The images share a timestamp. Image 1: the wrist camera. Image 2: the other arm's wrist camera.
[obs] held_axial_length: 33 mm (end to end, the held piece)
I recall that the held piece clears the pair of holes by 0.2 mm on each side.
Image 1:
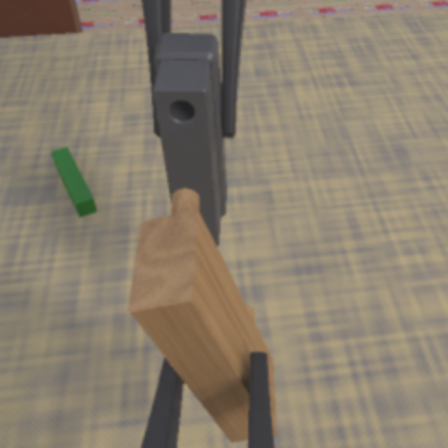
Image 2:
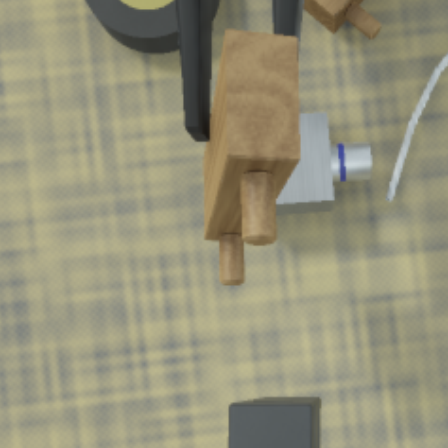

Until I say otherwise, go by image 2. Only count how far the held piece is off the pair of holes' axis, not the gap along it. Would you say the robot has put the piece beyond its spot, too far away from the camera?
Yes
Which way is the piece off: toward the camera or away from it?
Away from the camera, 2.7 mm.
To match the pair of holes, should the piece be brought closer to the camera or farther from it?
Closer
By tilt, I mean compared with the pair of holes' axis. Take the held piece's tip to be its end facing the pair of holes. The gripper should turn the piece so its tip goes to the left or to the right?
So the tip goes to the left.
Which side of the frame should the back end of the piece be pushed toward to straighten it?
Right
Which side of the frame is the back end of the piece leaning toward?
Left
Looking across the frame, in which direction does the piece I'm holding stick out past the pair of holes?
To the left.
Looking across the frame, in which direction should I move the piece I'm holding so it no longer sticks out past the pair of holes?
To the right.
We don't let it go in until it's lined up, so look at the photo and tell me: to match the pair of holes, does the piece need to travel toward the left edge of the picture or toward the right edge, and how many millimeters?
Toward the right edge, 8.5 mm
